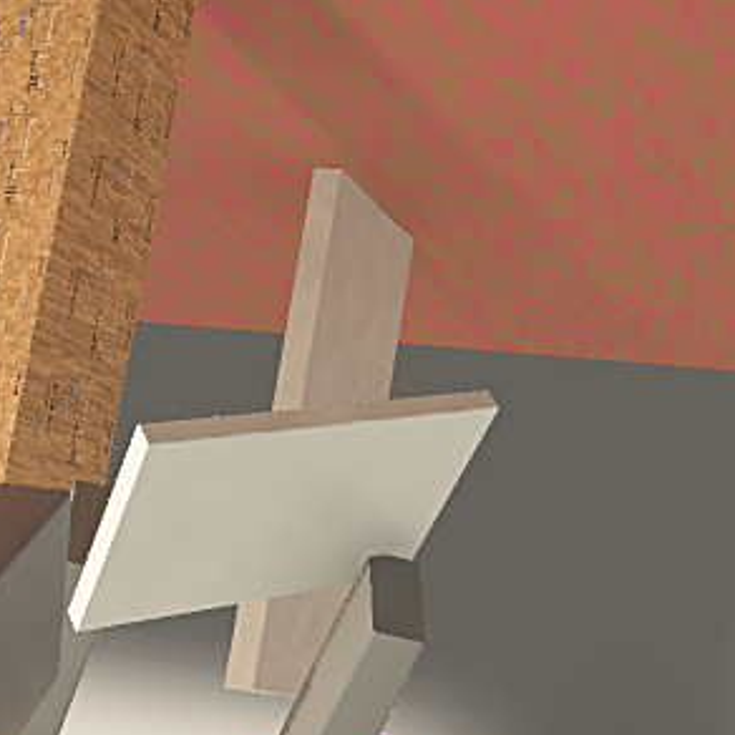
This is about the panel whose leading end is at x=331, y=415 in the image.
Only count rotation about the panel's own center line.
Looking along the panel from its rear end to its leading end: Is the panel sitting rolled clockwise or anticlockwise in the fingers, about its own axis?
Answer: Clockwise
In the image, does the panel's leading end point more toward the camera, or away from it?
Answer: Toward
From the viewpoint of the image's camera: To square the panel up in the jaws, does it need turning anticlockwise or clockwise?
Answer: Clockwise
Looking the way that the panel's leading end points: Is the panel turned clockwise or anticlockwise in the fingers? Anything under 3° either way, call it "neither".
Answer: Clockwise
